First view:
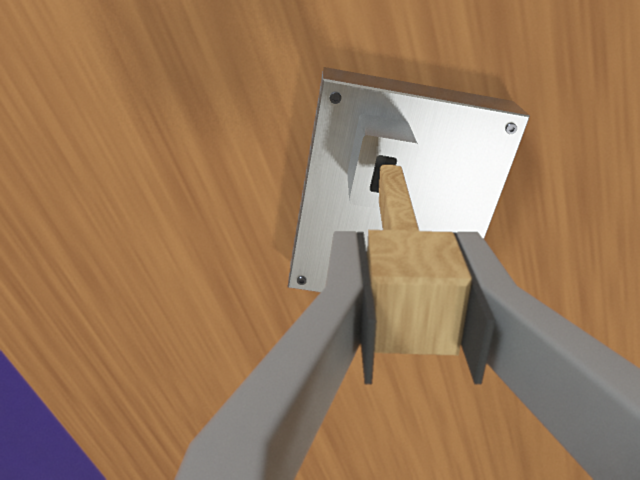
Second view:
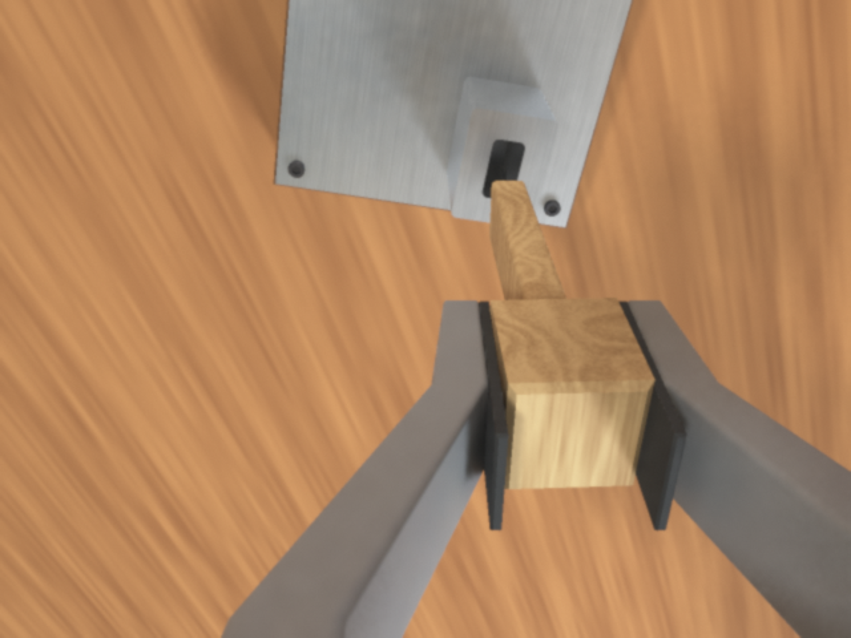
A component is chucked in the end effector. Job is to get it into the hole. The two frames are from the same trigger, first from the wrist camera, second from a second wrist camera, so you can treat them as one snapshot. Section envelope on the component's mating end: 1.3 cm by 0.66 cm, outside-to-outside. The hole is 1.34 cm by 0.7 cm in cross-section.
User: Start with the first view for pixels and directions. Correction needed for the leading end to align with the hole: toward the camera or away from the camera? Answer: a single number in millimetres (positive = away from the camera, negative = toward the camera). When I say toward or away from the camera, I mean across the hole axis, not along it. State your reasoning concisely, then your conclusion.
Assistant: The first view: leading end at (390, 185), hole at (383, 174)
The second view: leading end at (506, 210), hole at (503, 170)
Let g be the gap along the axis, d the offset away from the first view's camera, and s the offset to the right in the first view
s ≈ 1.4 mm
In the first view it looks 3.6 mm out along the axis: 0.4 g + 0.92 d - 0.01 s = 3.6
In the second view it looks 7.8 mm out along the axis: 0.38 g - 0.92 d - 0.03 s = 7.8
Solving: g = 14.7 mm, d = -2.5 mm
=> +2.5
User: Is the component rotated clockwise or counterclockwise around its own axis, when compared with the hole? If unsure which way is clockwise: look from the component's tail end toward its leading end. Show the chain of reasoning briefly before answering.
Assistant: Across its leading end, its midline runs from (379, 185) to (401, 185)
Matched to the hole, that would run from (379, 183) to (400, 187)
So it's rolled about 10° counterclockwise
=> counterclockwise
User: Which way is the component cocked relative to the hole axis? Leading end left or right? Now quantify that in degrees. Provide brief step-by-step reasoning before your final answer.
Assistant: Leading end at (390, 185)
50 mm back along its center line: (407, 271)
If it were straight, that would be at (412, 276)
The difference has a component of 3.6 px left
At about 4.57 px/mm, that's 3.6 / 4.57 = 0.8 mm
Its tail end leans asin(0.8 / 50) = 1° that way, so its leading end points right
=> 1 degree right
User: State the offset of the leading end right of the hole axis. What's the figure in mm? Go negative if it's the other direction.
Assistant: +1.4
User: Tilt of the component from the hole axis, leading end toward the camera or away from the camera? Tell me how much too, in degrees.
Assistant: 2 degrees away
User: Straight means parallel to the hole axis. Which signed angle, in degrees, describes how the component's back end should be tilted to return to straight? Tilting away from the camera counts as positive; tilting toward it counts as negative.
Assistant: +2°
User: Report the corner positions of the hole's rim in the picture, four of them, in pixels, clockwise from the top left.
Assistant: (377, 154), (398, 157), (388, 194), (368, 191)
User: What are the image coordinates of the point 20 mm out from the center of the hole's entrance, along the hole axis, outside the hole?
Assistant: (389, 200)
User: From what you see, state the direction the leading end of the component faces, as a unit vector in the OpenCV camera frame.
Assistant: [0.04, -0.47, 0.88]
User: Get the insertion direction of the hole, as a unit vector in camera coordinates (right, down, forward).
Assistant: [0.02, -0.50, 0.87]
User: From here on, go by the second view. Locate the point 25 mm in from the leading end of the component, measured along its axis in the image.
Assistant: (525, 273)
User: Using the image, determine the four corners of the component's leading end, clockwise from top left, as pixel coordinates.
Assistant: (492, 180), (525, 180), (520, 239), (488, 239)
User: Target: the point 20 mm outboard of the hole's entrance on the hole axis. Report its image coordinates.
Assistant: (514, 209)
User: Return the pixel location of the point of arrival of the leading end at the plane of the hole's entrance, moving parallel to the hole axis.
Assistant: (499, 182)
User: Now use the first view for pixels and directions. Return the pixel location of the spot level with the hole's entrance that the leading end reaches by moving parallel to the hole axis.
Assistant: (385, 167)
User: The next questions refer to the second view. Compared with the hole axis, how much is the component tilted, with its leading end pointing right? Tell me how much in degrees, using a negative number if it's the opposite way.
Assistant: -1
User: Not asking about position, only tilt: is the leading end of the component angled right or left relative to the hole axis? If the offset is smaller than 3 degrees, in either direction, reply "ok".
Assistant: ok
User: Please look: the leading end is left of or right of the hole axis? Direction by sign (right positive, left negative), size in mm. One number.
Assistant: -1.5
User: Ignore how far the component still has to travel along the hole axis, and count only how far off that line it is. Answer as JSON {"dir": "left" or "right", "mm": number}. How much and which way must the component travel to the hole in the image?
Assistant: {"dir": "right", "mm": 1.5}
